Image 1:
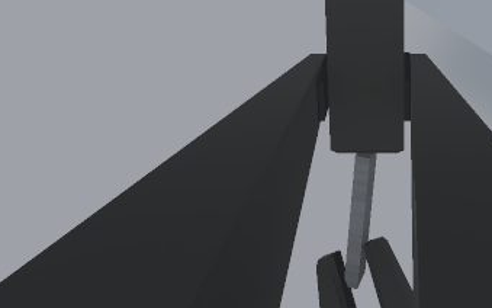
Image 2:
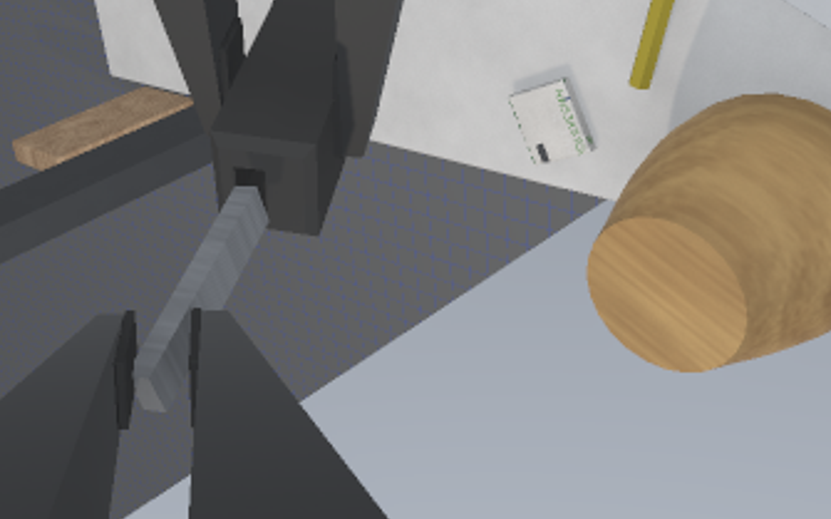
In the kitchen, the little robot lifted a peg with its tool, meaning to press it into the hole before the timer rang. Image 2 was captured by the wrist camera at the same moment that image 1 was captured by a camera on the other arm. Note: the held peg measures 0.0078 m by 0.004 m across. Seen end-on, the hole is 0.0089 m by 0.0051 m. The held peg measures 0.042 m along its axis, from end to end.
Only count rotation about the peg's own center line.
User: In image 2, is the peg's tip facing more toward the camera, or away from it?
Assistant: away
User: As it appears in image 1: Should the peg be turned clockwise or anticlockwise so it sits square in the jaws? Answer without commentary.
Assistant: anticlockwise
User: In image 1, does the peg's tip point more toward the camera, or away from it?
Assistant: toward
